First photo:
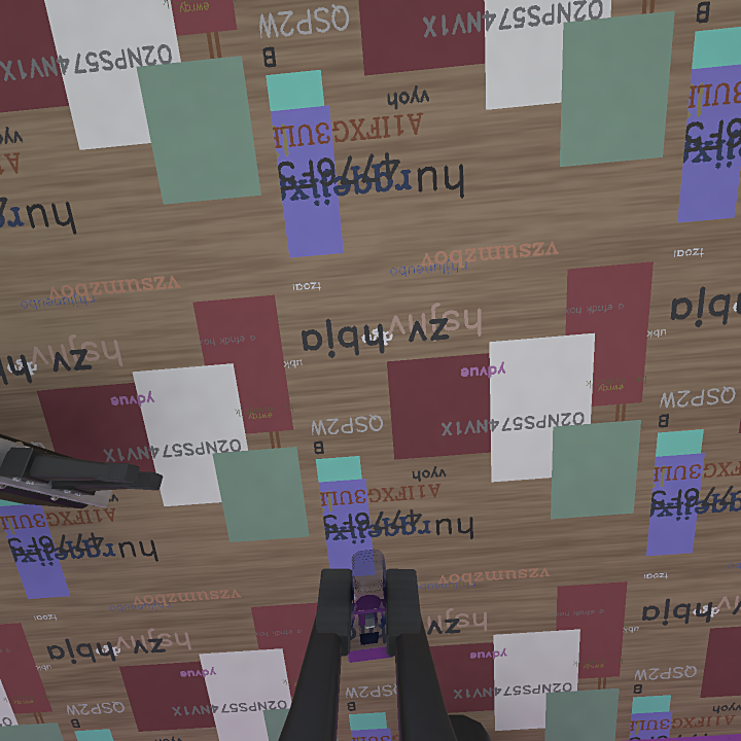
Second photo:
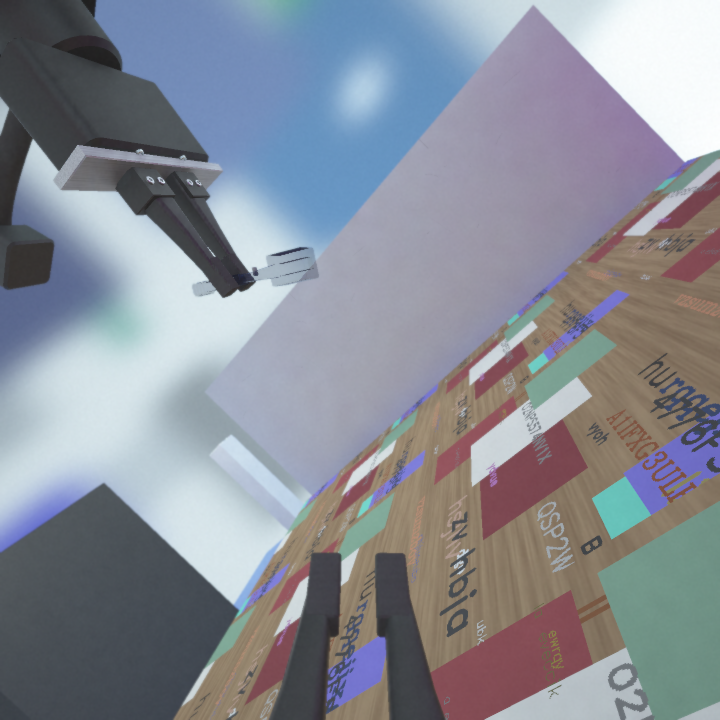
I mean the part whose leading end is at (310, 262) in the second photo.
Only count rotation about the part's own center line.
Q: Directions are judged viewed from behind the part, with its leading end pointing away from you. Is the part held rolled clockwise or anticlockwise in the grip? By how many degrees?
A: 7 degrees anticlockwise
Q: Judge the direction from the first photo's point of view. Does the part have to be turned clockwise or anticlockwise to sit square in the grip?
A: Clockwise
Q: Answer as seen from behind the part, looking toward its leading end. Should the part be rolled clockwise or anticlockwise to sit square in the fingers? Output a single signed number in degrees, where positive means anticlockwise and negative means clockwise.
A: -7
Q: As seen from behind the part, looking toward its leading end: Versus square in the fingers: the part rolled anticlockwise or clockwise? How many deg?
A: 7 degrees anticlockwise
